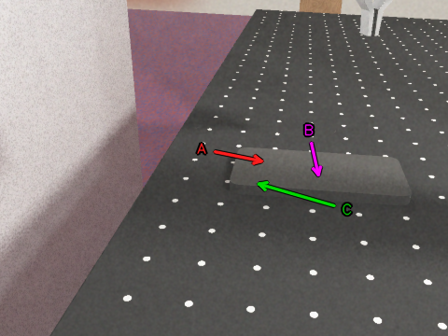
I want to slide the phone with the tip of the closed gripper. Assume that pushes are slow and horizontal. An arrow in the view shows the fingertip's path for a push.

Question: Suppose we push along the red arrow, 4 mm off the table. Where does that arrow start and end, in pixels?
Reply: From (215, 151) to (261, 161)

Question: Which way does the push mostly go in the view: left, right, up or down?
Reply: right

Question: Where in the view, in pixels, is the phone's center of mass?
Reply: (318, 174)

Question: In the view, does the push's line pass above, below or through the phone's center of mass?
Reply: Through it

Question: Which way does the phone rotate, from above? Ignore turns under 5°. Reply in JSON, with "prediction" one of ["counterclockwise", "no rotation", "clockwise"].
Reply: {"prediction": "no rotation"}
